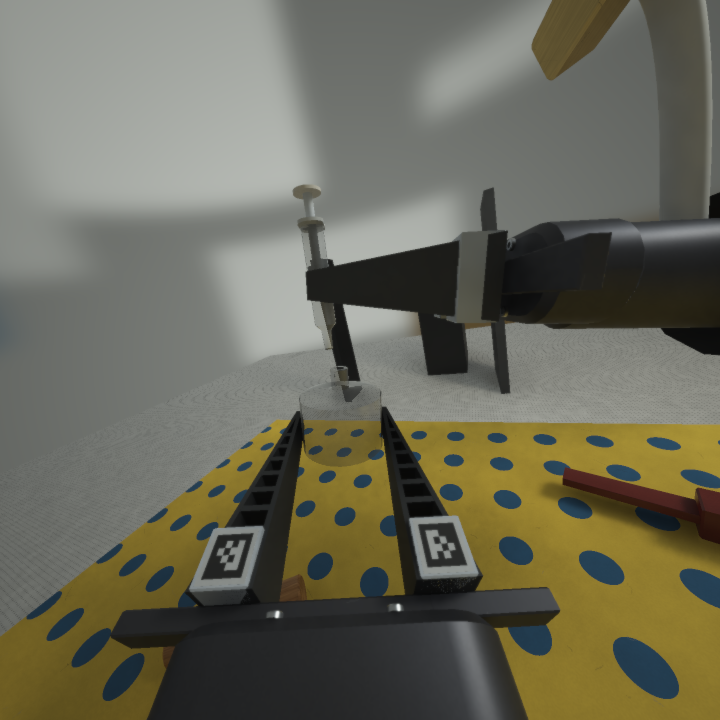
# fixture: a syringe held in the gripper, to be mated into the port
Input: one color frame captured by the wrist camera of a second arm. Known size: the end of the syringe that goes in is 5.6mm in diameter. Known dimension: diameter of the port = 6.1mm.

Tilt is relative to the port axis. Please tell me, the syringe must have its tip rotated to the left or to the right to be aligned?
To the left.

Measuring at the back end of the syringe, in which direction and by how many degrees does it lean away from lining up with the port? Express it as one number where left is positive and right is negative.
+3.9°

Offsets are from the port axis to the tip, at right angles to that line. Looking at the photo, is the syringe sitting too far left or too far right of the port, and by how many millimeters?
Too far left, 4.9 mm

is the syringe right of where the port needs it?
no

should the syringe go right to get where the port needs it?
yes
